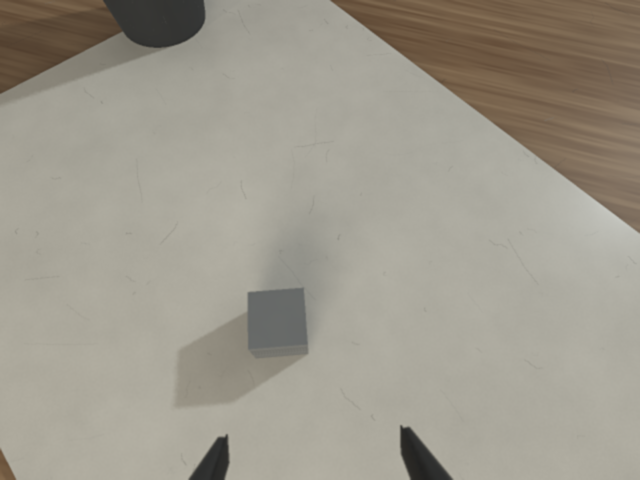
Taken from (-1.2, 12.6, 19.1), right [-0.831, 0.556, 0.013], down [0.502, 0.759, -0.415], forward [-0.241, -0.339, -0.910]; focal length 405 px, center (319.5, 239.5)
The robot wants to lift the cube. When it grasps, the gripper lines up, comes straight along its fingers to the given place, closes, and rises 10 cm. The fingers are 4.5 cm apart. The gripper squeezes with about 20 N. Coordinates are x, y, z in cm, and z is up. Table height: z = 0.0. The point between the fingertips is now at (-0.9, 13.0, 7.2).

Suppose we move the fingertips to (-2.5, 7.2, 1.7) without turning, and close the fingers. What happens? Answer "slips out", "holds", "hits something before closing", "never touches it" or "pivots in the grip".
holds
